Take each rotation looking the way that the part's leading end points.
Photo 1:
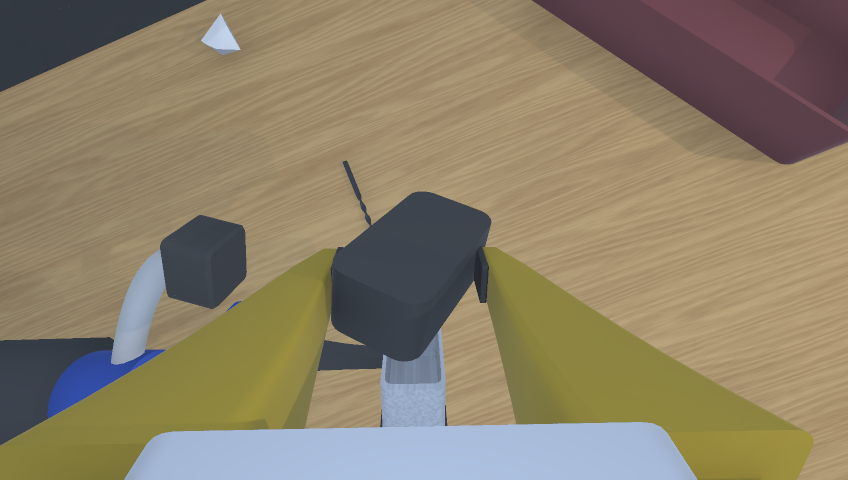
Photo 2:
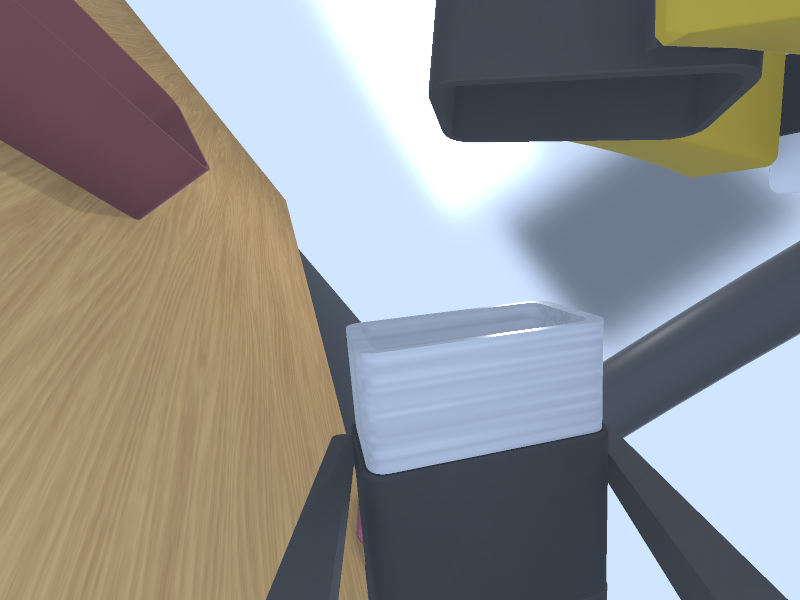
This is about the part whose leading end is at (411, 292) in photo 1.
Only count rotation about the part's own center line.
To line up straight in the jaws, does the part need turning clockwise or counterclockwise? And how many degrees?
counterclockwise, 29 degrees
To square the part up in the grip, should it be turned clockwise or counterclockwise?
counterclockwise
